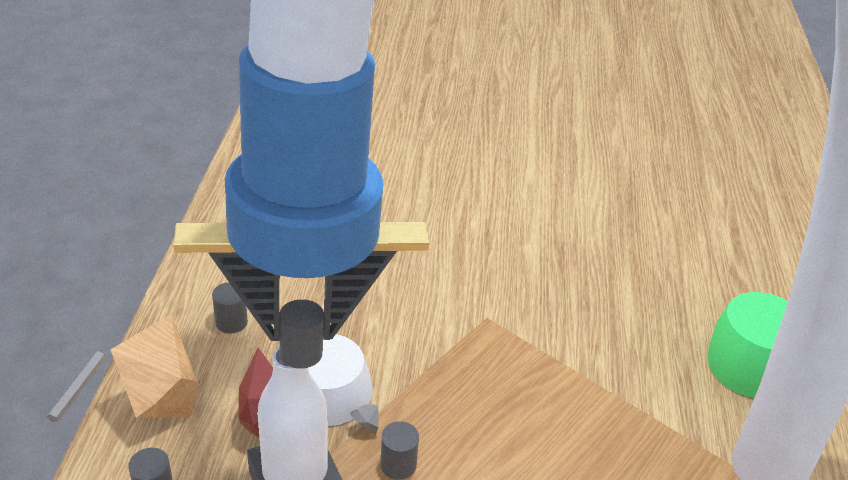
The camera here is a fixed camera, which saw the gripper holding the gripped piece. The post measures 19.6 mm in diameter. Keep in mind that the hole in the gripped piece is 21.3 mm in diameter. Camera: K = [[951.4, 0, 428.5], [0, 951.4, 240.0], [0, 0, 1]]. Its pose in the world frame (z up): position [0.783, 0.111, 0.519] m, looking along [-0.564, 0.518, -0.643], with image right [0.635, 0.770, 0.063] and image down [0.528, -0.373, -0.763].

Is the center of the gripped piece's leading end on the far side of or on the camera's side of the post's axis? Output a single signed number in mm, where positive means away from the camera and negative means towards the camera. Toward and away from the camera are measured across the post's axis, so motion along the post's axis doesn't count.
0.8

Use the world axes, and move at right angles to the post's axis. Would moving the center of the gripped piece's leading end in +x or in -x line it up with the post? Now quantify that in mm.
-x, 2.6 mm

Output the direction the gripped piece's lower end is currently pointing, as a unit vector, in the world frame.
[0.00, -0.05, -1.00]

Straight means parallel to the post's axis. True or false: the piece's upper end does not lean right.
false

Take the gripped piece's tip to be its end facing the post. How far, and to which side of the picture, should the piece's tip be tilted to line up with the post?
2° to the right

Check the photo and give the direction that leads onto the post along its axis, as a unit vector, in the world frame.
[0.00, 0.00, -1.00]

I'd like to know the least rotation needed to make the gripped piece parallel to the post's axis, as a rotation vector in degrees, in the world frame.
[3, 0, 0]
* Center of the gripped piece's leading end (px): [301, 353]
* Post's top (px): [290, 355]
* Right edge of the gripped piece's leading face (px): [322, 352]
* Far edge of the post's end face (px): [289, 343]
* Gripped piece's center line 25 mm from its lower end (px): [301, 320]
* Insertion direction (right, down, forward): [-0.06, 0.76, 0.64]
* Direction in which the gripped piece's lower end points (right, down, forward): [-0.10, 0.78, 0.62]
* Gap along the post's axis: 0.7 mm
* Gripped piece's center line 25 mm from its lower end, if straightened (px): [299, 321]
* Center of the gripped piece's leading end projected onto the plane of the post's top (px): [301, 354]
